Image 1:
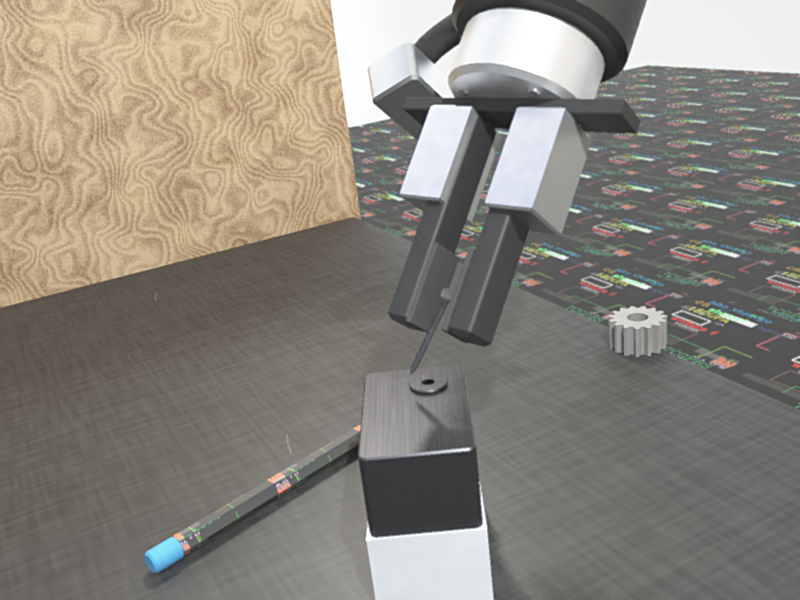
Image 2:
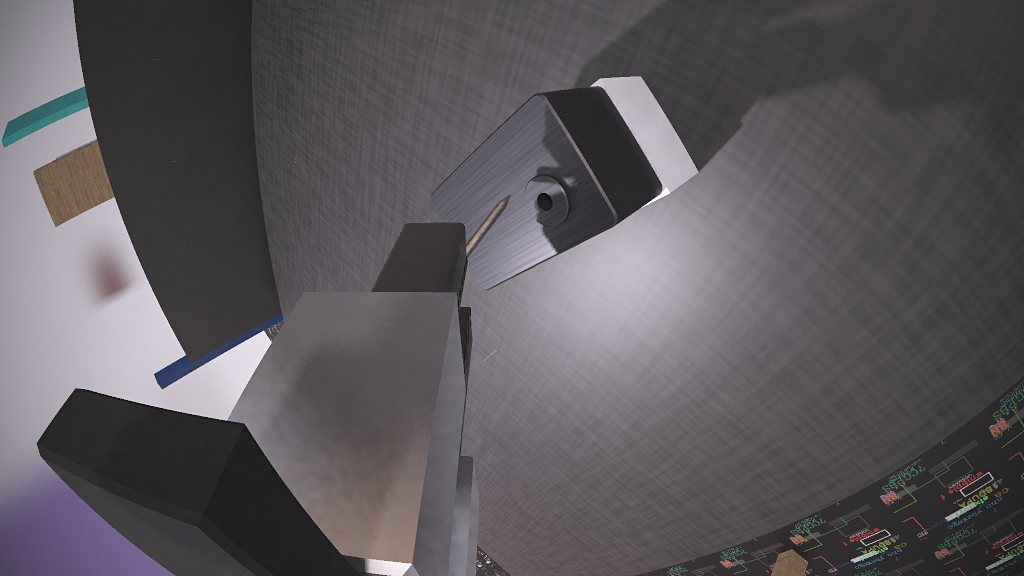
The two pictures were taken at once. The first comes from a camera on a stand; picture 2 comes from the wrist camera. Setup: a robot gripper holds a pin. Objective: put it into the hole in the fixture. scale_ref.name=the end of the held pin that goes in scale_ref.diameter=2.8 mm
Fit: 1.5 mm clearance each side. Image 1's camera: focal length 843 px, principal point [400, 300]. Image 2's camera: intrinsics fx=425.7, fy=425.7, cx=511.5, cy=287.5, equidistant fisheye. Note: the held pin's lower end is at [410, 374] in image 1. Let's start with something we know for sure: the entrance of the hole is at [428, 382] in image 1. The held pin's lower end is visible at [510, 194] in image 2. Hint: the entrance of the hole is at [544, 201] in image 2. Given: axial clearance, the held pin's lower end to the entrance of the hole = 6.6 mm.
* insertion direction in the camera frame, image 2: [0.64, -0.42, 0.64]
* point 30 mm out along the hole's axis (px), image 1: [420, 317]
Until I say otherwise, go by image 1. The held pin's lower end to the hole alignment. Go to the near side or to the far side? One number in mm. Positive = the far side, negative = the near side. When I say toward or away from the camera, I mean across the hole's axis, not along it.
4
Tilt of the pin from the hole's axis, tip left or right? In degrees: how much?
left, 21.9°
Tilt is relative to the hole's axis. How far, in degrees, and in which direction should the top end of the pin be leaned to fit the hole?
21.9° to the left
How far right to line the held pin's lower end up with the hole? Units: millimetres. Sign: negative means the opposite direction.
7
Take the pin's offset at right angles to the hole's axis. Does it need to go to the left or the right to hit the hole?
right
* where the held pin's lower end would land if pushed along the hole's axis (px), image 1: [412, 388]
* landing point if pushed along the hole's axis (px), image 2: [524, 189]
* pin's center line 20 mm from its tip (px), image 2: [470, 246]
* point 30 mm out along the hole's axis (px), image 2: [474, 236]
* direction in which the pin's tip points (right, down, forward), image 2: [0.56, -0.79, 0.22]
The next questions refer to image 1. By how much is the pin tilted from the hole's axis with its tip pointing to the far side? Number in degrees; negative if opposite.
25.0
